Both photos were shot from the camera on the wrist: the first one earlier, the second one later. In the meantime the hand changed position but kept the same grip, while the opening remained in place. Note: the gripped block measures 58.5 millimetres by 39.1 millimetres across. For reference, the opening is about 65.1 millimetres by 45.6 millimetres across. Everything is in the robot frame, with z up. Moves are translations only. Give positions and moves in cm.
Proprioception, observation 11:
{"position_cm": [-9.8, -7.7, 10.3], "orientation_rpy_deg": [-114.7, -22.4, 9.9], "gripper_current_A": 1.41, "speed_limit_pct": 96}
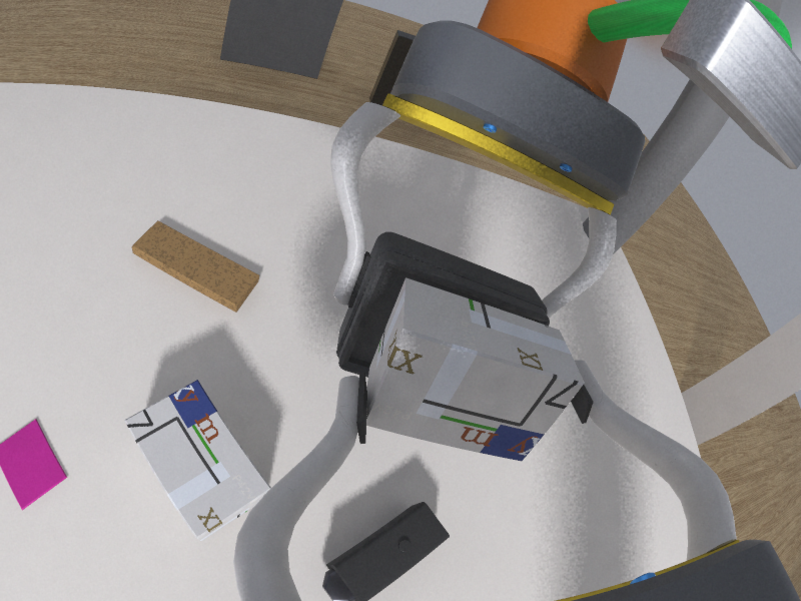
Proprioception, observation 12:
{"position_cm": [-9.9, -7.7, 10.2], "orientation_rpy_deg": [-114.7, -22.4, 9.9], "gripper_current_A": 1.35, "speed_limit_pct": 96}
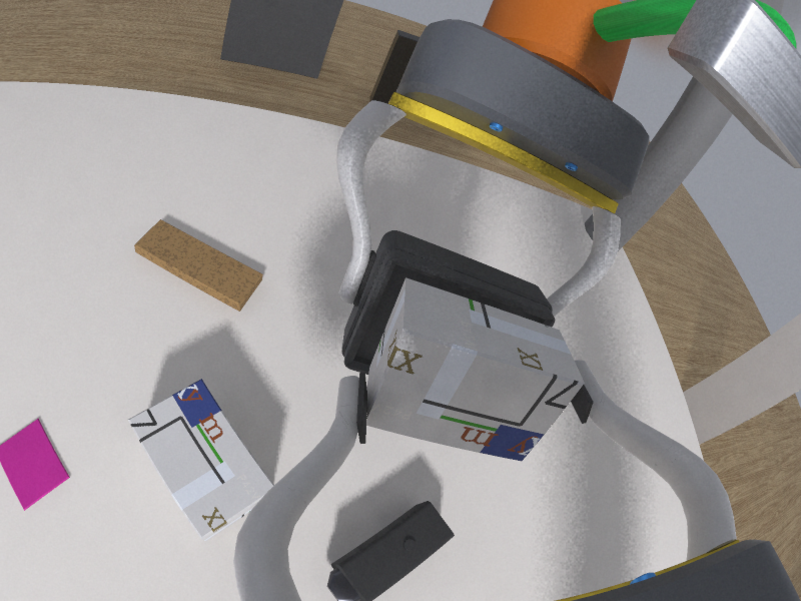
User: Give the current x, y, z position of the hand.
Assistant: [-9.9, -7.7, 10.2]
